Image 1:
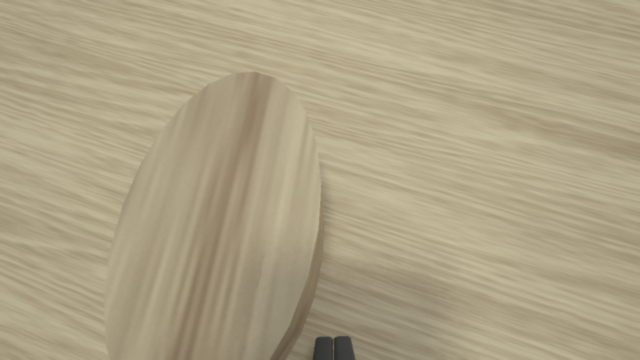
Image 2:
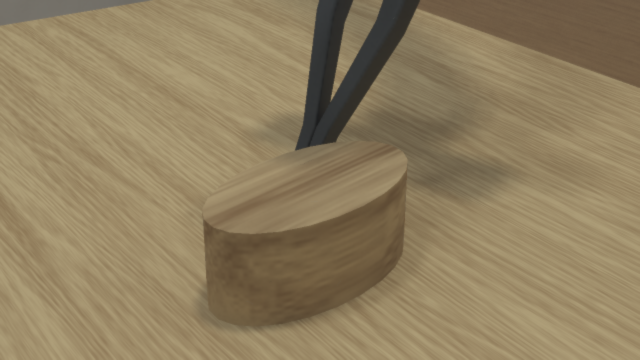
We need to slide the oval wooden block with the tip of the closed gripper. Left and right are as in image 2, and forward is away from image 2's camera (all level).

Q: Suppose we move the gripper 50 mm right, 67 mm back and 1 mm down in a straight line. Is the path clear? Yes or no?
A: No
